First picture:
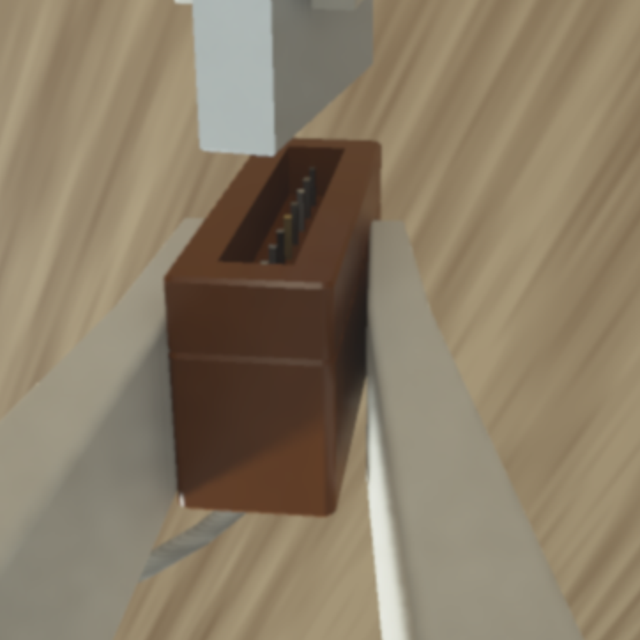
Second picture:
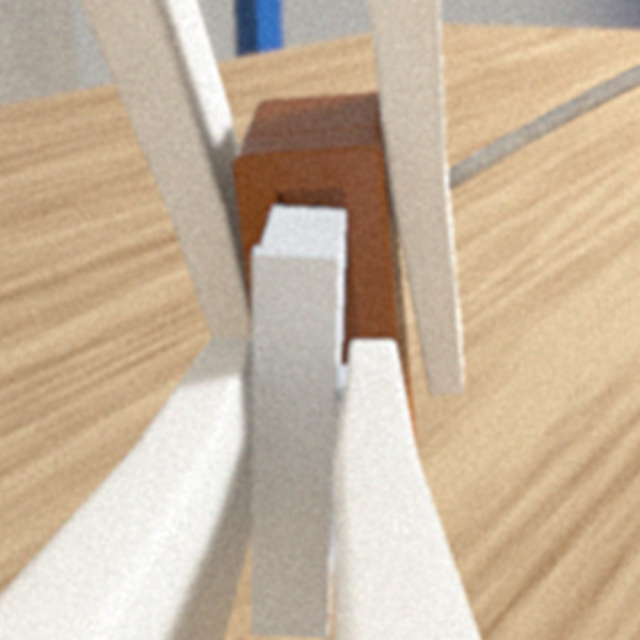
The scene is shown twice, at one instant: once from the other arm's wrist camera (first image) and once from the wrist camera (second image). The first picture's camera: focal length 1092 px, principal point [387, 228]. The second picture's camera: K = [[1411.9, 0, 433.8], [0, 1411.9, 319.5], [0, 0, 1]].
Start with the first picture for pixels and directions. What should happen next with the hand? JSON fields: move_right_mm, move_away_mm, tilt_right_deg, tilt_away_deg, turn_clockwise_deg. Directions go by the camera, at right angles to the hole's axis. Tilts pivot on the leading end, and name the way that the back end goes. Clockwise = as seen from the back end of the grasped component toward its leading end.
{"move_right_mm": -1.0, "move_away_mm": 1.9, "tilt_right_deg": 0, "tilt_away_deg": 0, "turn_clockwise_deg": -7}

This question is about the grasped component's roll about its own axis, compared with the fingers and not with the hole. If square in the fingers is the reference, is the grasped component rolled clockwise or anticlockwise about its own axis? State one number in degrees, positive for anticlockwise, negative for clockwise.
-1.6
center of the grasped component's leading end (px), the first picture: [299, 102]
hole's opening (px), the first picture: [290, 196]
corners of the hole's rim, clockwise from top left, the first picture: [288, 146], [345, 148], [294, 265], [217, 261]
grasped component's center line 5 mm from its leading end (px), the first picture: [298, 53]
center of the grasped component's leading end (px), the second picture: [306, 383]
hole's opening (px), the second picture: [327, 355]
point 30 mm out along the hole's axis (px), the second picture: [306, 496]
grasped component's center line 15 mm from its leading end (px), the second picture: [293, 455]
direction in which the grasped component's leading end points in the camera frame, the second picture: [-0.01, -0.38, 0.92]
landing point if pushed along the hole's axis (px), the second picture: [313, 341]
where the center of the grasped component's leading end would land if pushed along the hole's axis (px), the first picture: [300, 202]
